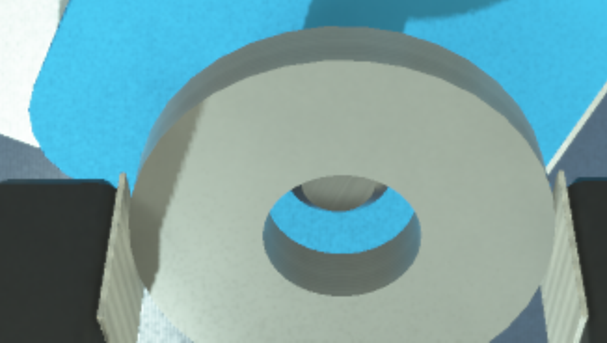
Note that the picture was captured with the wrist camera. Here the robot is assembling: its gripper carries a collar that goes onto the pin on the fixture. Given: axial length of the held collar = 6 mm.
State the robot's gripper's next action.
It's lined up and straight, so slide it straight on.

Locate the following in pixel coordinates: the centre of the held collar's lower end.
(341, 196)

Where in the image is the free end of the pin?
(338, 183)

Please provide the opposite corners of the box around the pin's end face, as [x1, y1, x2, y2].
[301, 154, 375, 211]

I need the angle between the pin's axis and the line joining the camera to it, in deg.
41 degrees

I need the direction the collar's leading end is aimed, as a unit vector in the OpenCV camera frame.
[0.00, -0.44, 0.90]

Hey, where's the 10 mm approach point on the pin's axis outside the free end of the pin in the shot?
(338, 249)

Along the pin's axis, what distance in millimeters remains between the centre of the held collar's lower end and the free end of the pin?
1.3 mm

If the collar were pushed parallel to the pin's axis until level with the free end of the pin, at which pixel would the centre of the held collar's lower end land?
(341, 188)
